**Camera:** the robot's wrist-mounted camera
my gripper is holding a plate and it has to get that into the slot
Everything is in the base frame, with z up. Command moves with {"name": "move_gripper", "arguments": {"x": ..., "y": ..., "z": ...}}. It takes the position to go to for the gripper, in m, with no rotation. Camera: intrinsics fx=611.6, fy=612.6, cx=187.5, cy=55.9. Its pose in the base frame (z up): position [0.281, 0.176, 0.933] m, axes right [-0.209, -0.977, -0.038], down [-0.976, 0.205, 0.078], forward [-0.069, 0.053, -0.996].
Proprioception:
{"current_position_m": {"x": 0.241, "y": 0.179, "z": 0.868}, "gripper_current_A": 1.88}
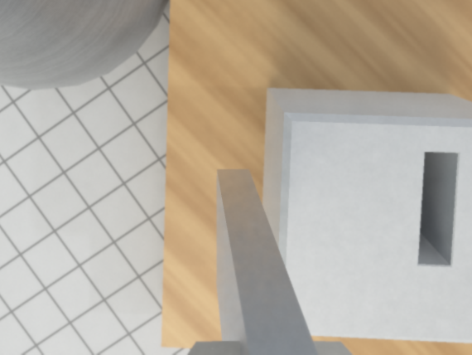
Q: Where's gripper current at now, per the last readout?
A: 1.88 A
